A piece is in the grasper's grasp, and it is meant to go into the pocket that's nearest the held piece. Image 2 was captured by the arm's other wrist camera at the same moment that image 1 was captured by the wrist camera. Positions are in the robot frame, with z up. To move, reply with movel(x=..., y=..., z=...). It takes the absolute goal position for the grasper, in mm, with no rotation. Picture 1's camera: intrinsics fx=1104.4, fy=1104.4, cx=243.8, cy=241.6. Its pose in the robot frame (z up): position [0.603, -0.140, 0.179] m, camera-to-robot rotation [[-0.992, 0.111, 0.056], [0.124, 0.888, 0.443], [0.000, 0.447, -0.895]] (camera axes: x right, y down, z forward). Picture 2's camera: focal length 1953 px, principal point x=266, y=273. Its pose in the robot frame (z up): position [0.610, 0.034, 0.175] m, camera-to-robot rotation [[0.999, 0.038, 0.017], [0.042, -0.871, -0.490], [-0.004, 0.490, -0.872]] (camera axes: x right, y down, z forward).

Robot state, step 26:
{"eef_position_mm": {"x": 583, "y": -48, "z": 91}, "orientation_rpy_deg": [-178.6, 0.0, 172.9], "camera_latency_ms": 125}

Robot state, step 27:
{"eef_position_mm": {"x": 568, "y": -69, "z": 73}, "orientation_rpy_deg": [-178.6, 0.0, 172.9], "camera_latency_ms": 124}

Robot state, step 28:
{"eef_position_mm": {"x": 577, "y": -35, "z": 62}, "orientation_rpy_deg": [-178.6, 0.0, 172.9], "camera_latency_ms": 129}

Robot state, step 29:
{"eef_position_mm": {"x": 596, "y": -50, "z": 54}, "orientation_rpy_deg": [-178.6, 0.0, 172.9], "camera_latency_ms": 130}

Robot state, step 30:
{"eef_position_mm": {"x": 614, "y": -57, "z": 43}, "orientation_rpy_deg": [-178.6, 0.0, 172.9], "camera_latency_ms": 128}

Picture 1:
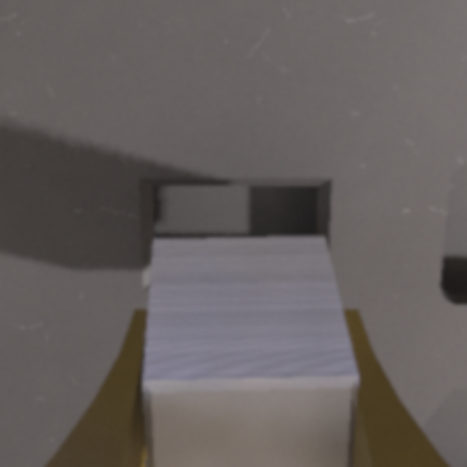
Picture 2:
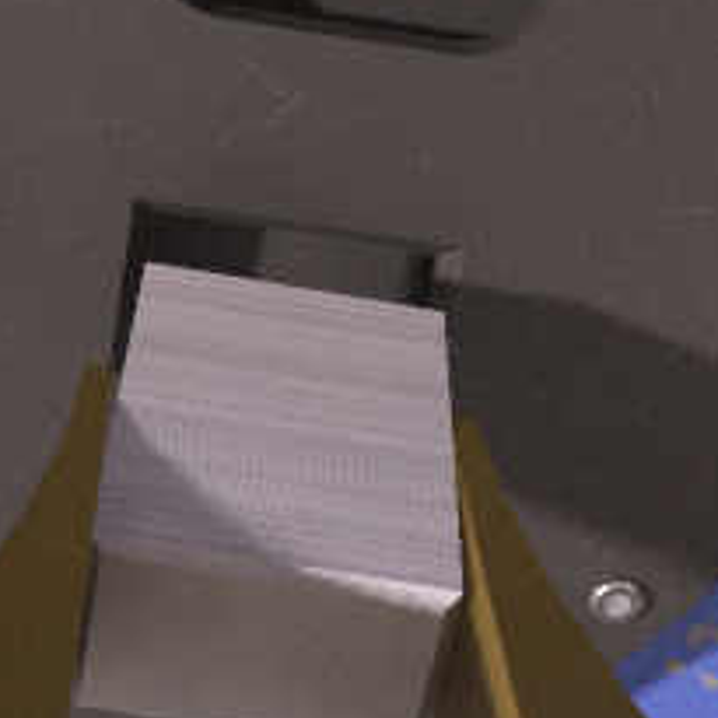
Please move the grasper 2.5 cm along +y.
movel(x=614, y=-32, z=43)
